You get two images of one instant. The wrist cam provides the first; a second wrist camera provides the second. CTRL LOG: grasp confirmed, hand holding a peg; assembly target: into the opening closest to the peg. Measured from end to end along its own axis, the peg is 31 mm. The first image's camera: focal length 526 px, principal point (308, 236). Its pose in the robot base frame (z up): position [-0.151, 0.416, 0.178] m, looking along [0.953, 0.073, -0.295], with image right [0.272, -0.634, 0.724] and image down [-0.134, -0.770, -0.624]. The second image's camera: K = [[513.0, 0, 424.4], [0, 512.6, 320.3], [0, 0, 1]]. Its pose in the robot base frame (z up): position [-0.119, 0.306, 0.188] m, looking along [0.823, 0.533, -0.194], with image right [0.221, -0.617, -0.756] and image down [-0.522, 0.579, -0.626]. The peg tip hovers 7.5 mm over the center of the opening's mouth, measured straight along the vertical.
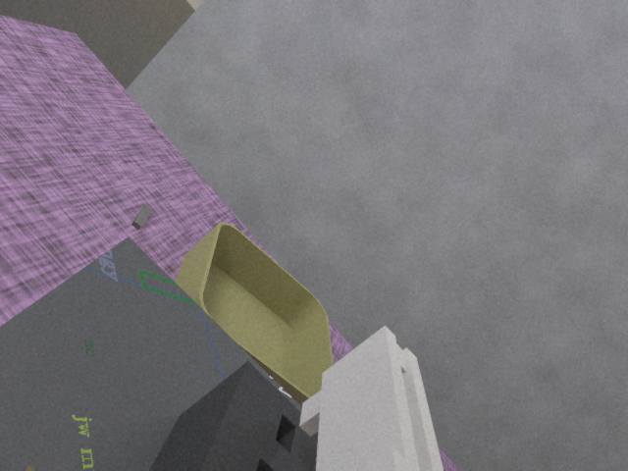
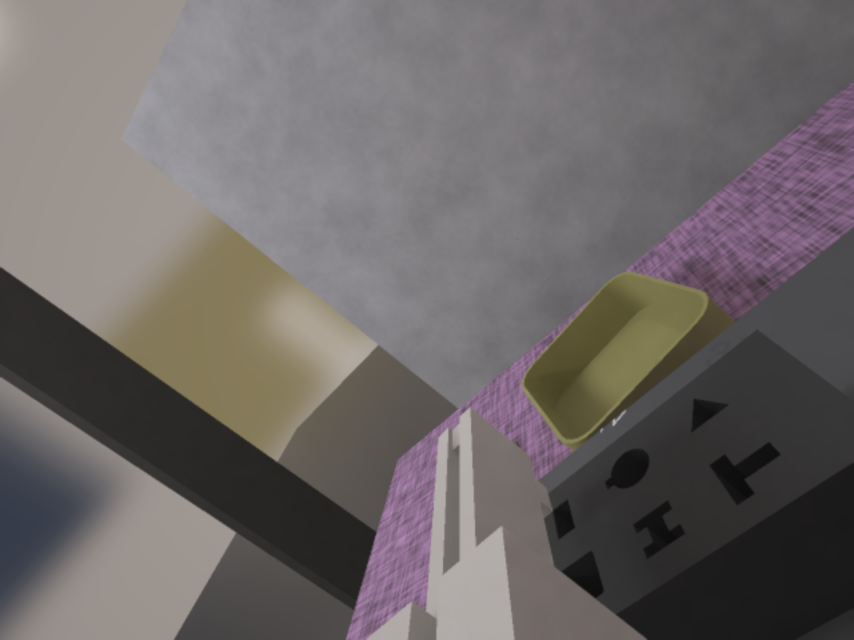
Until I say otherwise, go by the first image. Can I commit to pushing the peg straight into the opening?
No. Roll the peg 3 deg clockwise, as seen from its tail end. Then slide it straight in.
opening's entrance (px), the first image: (286, 433)
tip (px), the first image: (306, 419)
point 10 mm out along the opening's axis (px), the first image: (313, 413)
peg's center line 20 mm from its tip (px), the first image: (363, 379)
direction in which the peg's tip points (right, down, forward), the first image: [-0.73, 0.61, 0.29]
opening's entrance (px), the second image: (563, 518)
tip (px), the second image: (543, 503)
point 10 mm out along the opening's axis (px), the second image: (536, 497)
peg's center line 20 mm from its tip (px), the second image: (490, 460)
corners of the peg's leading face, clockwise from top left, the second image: (535, 496), (546, 487), (552, 511), (540, 520)
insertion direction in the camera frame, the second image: [0.76, 0.63, 0.19]
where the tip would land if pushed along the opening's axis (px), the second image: (563, 518)
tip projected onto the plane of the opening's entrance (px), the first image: (286, 433)
